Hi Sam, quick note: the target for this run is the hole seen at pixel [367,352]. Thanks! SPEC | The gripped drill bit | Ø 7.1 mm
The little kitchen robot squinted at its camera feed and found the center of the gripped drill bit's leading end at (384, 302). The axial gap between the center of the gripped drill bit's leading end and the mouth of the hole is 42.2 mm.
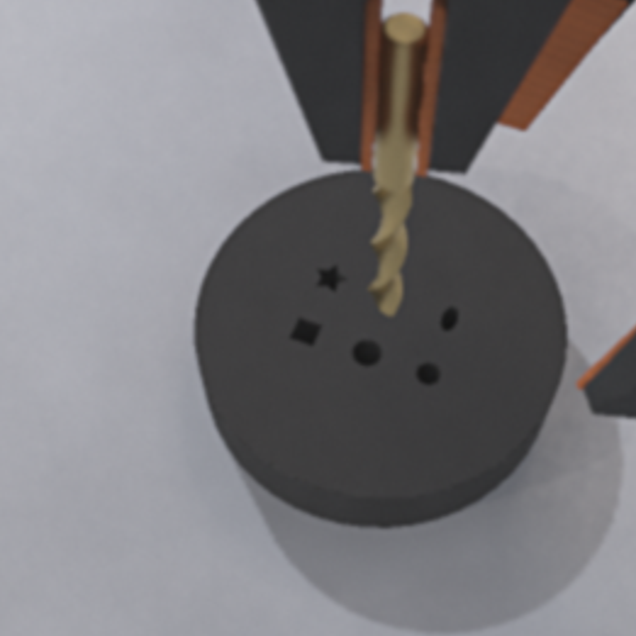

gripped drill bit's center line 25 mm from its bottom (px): (388, 240)
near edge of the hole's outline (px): (366, 366)
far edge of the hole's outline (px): (367, 339)
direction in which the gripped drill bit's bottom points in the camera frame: [-0.11, 0.45, 0.89]
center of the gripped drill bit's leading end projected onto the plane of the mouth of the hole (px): (377, 385)

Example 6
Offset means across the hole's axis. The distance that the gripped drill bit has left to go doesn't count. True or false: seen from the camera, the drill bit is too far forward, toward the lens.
True

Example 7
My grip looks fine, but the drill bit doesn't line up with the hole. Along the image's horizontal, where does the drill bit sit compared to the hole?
To the right of it.
